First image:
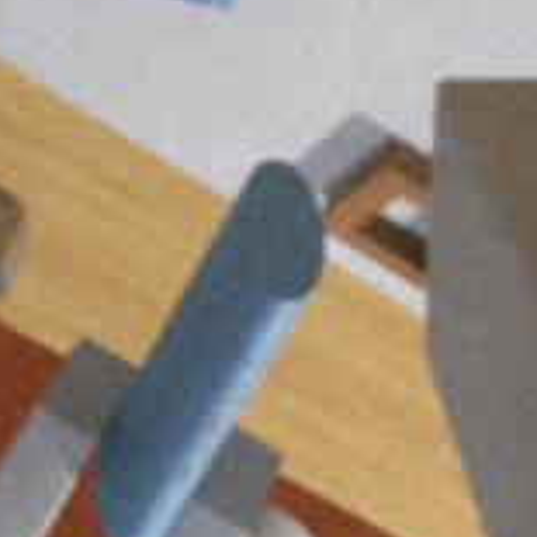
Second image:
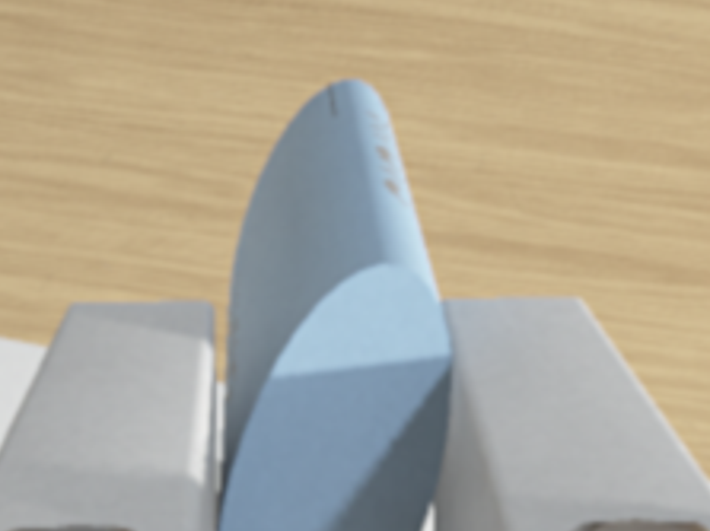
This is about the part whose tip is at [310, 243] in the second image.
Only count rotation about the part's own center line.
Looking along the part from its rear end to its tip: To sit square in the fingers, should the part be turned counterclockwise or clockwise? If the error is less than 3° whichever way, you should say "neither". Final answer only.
counterclockwise
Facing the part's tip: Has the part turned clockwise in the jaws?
no
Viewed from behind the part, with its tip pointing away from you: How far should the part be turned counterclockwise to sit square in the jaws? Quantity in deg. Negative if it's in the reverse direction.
16
